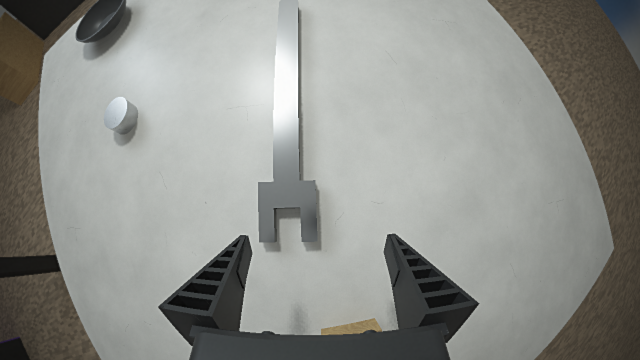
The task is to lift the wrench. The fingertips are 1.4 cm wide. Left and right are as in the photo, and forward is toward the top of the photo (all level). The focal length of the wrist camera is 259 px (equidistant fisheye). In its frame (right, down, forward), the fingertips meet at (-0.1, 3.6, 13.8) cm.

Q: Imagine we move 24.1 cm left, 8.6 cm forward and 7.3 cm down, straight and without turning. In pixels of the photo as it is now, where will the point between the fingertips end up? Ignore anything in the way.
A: (106, 146)

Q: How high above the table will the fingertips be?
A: 1.2 cm

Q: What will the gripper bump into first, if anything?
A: Nothing
